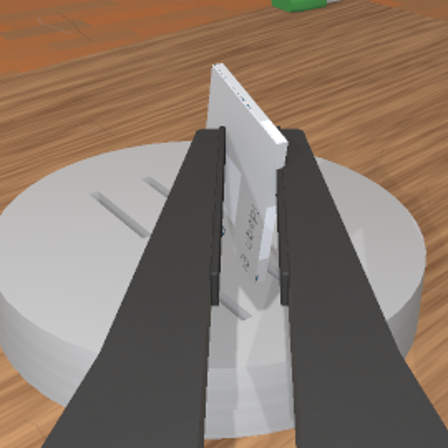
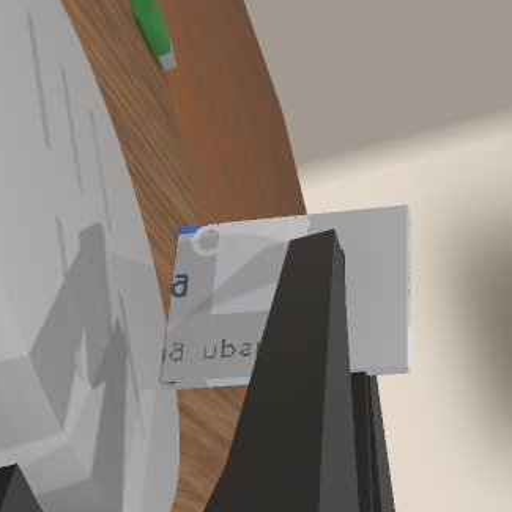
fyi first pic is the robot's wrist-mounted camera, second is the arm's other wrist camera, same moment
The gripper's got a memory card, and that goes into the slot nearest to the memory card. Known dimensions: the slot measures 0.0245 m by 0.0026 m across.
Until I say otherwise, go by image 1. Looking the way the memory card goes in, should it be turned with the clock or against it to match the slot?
Against it
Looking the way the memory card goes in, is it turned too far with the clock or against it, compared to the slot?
With it
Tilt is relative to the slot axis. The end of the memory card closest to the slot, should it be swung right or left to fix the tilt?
It should be swung right.
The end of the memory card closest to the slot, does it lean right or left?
It leans left.
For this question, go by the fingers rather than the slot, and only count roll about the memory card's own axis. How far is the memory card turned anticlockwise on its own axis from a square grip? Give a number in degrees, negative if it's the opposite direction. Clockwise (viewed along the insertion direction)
27
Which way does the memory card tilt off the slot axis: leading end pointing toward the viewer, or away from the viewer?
Away
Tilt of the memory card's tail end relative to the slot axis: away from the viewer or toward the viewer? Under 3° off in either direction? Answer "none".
Toward
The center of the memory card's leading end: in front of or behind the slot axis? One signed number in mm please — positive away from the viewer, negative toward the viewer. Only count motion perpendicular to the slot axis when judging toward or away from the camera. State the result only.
-3.1
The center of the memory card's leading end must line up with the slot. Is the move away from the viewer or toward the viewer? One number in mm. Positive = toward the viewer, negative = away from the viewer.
-3.1
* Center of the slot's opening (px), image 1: [210, 288]
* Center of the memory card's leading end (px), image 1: [230, 239]
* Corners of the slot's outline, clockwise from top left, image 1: [171, 262], [181, 258], [253, 316], [242, 321]
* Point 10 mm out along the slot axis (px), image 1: [211, 244]
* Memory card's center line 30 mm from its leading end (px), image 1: [247, 110]
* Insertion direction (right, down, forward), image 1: [-0.03, 0.91, 0.41]
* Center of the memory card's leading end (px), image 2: [171, 305]
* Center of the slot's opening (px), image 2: [69, 296]
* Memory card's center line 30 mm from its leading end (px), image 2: [394, 287]
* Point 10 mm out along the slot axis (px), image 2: [140, 277]
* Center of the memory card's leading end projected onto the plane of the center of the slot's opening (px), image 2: [76, 331]
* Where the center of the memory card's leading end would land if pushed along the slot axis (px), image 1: [229, 297]
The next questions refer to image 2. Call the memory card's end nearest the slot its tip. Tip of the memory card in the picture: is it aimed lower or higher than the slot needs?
higher
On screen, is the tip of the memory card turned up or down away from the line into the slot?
up
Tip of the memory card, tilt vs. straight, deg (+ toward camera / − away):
-9°
